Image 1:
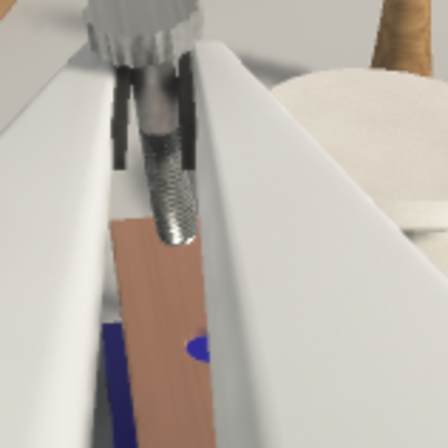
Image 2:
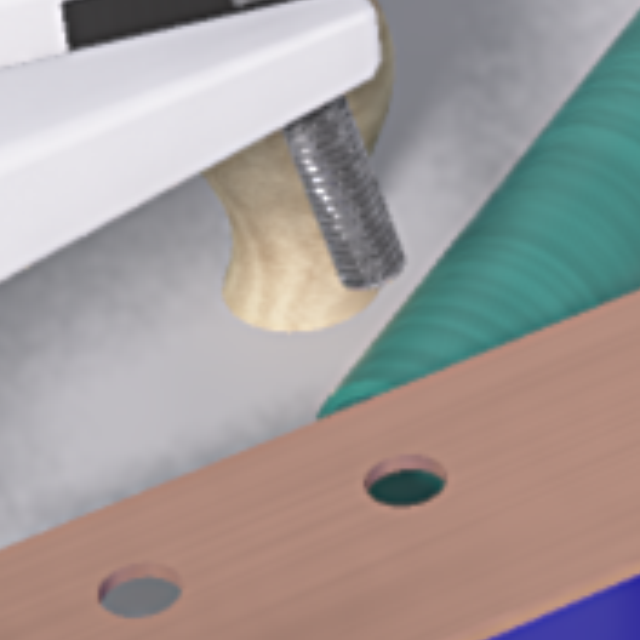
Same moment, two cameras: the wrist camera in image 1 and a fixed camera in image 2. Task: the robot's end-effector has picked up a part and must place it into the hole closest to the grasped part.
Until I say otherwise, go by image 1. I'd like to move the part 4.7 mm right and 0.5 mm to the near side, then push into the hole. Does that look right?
No. Tilt the part's rear end 7° right and 11° to the far side, pivoting on its bottom. Then make that move, and slide it straight in.
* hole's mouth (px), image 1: (208, 344)
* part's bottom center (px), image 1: (177, 231)
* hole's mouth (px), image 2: (405, 480)
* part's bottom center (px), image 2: (373, 271)
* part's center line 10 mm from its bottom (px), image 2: (336, 172)
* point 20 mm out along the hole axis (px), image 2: (383, 289)
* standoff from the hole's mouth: 18.5 mm
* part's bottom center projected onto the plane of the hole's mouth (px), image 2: (394, 447)
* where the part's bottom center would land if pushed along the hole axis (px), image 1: (176, 340)
